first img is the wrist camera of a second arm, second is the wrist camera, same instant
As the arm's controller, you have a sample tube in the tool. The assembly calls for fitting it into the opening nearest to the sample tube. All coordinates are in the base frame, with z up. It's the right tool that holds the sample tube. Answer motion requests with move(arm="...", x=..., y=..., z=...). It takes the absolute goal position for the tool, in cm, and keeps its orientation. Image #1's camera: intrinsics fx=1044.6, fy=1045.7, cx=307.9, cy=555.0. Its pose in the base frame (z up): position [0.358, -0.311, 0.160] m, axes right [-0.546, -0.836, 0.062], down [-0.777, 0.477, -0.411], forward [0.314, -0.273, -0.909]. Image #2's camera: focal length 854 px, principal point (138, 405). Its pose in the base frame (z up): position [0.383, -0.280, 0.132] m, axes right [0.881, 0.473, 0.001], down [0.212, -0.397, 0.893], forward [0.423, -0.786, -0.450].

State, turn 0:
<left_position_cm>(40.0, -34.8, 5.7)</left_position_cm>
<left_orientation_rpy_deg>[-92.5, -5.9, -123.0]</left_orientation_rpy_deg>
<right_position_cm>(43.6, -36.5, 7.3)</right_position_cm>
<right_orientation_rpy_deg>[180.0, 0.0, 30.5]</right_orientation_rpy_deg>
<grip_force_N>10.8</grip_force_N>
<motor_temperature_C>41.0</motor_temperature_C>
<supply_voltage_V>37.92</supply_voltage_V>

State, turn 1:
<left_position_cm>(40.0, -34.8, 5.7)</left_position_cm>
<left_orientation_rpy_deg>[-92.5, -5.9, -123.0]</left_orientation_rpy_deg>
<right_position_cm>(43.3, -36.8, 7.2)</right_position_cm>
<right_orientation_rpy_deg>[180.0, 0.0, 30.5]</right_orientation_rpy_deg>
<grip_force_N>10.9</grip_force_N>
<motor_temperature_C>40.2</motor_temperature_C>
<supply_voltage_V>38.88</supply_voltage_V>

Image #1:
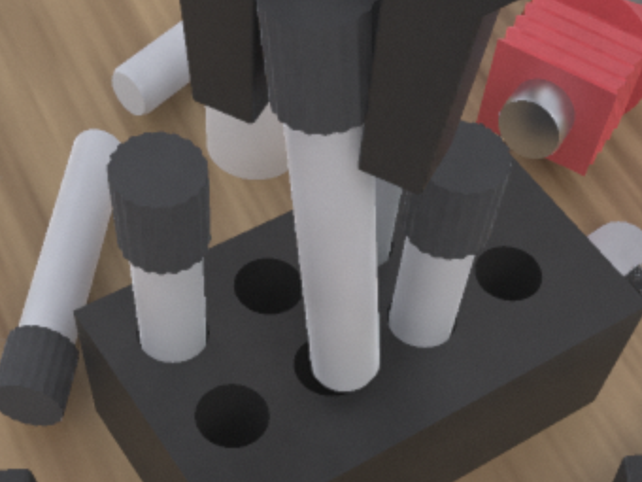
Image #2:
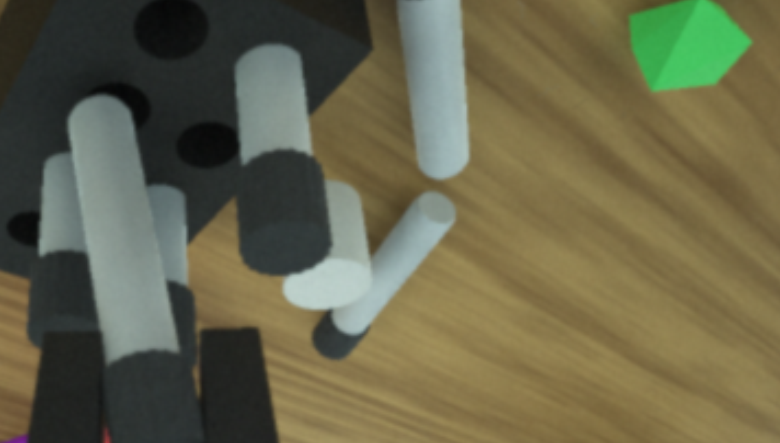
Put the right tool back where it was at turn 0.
move(arm="right", x=43.6, y=-36.5, z=7.3)

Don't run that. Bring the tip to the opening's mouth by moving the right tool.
move(arm="right", x=43.6, y=-36.7, z=7.0)

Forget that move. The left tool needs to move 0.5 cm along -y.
move(arm="left", x=40.0, y=-35.3, z=5.7)
